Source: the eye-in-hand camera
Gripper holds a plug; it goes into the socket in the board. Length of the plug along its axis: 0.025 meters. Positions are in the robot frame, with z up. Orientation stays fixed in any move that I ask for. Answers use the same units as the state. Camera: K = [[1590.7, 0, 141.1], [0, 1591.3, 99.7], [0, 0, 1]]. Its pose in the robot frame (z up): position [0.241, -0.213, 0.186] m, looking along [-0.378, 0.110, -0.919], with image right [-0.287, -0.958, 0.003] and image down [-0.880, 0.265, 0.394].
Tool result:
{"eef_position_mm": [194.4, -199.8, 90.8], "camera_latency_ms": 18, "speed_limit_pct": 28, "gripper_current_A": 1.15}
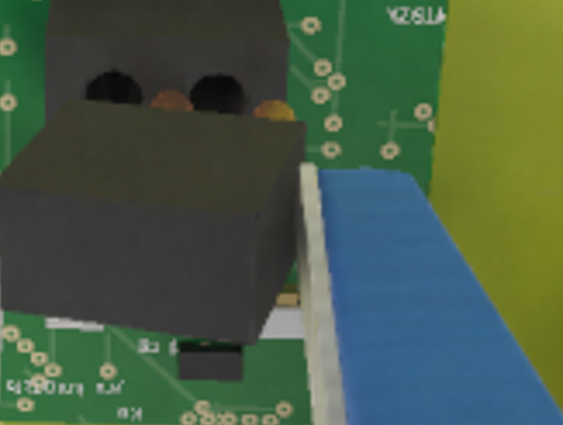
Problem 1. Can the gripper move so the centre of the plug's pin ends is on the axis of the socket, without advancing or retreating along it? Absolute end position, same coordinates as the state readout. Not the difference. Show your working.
Now at [194.4, -199.8, 90.8]
Move by [1.4, 4.1, 0.0]
x: 194.4 + 1.4 = 195.8
y: -199.8 + 4.1 = -195.7
z: 90.8 + 0.0 = 90.8
Answer: [195.8, -195.7, 90.8]
